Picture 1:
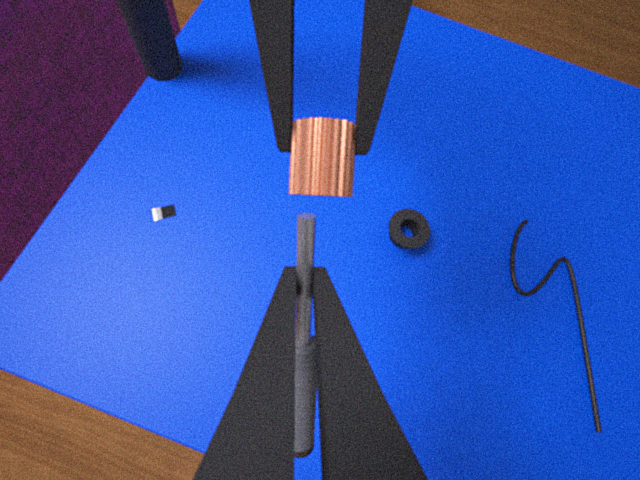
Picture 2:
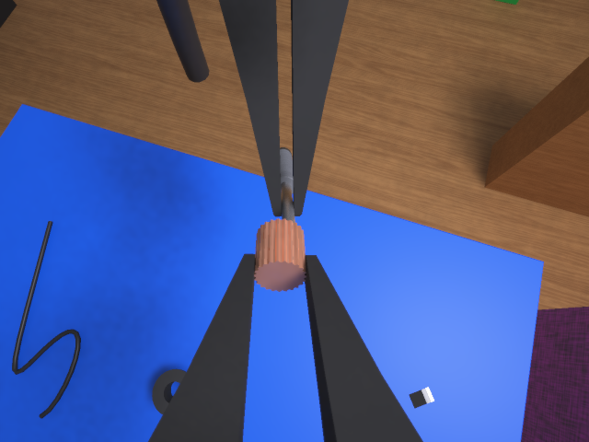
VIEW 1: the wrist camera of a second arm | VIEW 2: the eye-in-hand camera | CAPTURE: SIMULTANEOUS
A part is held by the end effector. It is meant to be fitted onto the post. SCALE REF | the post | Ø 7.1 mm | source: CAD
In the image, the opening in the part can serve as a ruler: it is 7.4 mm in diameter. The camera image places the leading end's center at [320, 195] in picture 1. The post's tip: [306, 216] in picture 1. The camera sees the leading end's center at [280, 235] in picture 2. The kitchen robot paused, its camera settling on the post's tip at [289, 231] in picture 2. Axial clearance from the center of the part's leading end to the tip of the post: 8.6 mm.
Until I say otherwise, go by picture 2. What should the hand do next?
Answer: Tilt the part's tail end 2° to the right and 17° nearer to the camera, pivoting on its leading end. Move the part 4 mm to the right and 3 mm further from the camera. Then push it straight on.
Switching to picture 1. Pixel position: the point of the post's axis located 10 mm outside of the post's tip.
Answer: [307, 189]
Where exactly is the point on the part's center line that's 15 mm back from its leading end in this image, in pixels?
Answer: [322, 151]
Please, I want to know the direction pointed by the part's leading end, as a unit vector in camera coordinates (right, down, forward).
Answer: [-0.05, 0.99, 0.13]
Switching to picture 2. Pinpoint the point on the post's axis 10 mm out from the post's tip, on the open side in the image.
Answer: [290, 242]
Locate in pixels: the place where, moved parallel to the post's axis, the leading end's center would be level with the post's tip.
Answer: [280, 226]
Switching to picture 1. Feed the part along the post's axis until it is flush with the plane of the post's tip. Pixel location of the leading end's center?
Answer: [319, 219]
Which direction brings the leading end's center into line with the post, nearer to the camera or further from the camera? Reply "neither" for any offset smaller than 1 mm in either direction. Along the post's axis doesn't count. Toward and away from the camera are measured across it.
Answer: Further
